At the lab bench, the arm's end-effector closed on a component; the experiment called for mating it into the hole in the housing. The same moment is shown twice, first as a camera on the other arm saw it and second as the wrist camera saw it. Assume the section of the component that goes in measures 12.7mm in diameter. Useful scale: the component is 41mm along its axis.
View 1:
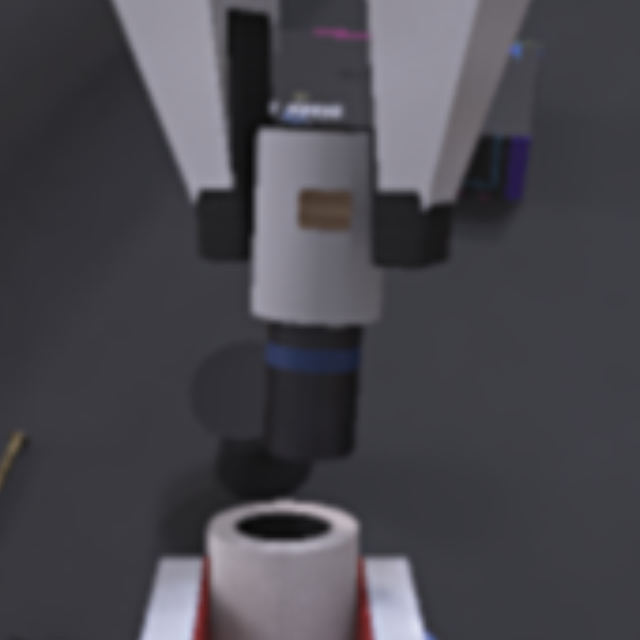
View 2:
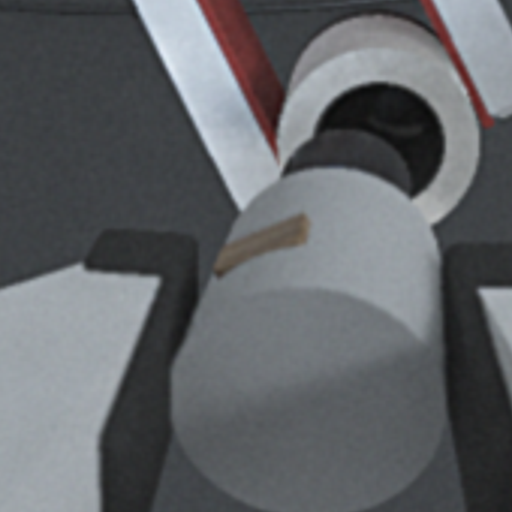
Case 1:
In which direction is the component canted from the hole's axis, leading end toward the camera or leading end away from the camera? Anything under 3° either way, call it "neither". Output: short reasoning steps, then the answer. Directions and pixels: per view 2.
If it were straight, the component would be seen about 19° from end-on
It's seen about 20° from end-on
Its tail end leans 20 - 19 = 1° away from the camera, so its leading end points toward the camera
Answer: neither
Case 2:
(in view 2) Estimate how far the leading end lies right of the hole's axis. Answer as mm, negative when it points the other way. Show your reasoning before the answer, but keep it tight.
Leading end at (345, 190), hole at (378, 146)
Gap along the axis ≈ 11.3 mm
Pushed straight in, it lands at (346, 156)
Its miss has a component of 31.9 px left
Scale that way ≈ 9.63 px/mm
Offset = 31.9 / 9.63 = 3.3 mm
Answer: -3.3
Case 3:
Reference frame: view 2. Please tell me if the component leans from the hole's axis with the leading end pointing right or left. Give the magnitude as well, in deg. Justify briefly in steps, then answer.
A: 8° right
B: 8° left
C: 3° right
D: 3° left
Leading end at (345, 190)
30 mm back along its center line: (320, 330)
If it were straight, that would be at (340, 325)
The difference has a component of 20.3 px left
At about 14.41 px/mm, that's 20.3 / 14.41 = 1.4 mm
Its tail end leans asin(1.4 / 30) = 3° that way, so its leading end points right
Answer: C
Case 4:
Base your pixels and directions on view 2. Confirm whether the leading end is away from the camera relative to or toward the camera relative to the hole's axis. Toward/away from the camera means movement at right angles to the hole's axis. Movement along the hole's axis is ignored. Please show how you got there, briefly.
View 2: leading end at (345, 190), hole at (378, 146)
View 1: leading end at (308, 449), hole at (283, 526)
Let g be the gap along the axis, d the offset away from view 2's camera, and s the offset to the right in view 2
s ≈ -3.3 mm
In view 2 it looks 4.1 mm out along the axis: 0.28 g + 0.96 d + 0.05 s = 4.1
In view 1 it looks 10.6 mm out along the axis: 0.95 g + 0.29 d + 0.14 s = 10.6
Solving: g = 11.3 mm, d = 1.1 mm
Answer: away
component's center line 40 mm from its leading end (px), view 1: (325, 142)
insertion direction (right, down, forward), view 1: [0.00, 0.94, 0.33]
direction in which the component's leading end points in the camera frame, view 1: [-0.05, 0.94, 0.34]
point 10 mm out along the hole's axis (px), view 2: (380, 175)
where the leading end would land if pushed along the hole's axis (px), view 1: (308, 527)
